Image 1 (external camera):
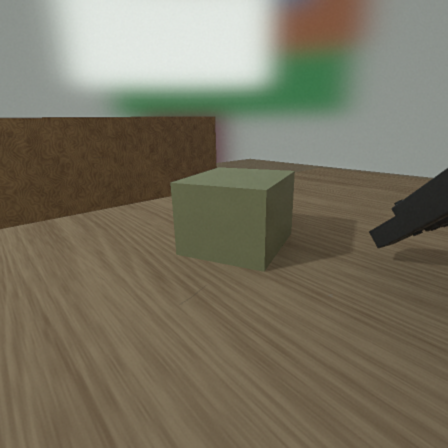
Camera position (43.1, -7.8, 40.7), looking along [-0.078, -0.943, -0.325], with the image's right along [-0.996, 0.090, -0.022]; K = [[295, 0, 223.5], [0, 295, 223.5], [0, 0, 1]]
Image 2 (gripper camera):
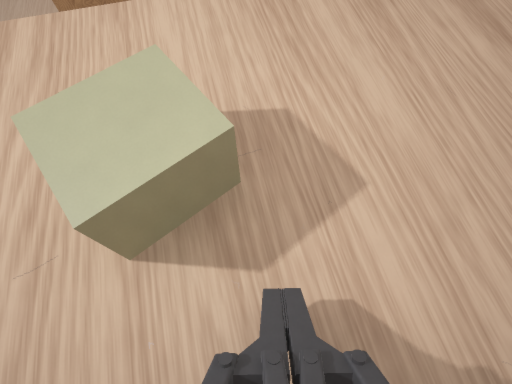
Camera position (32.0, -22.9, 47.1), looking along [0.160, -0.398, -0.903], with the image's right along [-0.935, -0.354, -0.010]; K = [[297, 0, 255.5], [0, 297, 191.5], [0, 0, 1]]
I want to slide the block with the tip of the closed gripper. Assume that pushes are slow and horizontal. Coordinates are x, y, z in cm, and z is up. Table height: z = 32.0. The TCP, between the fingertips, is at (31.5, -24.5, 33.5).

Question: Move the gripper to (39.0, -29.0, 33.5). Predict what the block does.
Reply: It slides, and turns counterclockwise by about 15° (seen from above).
